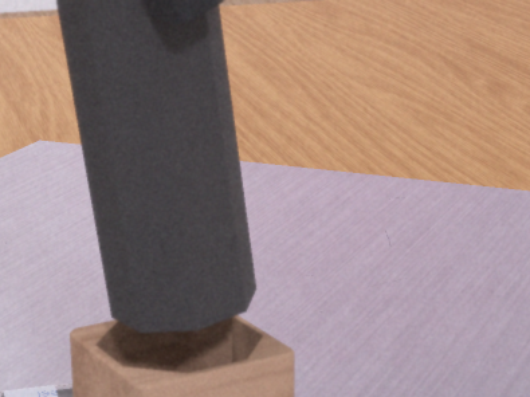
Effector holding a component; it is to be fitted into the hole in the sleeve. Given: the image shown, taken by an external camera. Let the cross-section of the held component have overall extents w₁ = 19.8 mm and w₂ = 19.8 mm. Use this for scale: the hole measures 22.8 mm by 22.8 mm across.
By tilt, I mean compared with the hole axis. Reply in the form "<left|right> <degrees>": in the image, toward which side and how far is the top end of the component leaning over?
left 6.8
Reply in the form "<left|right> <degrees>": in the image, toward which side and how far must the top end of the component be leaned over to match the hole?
right 6.8
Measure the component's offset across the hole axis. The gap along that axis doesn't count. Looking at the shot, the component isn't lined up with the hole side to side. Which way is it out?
Right
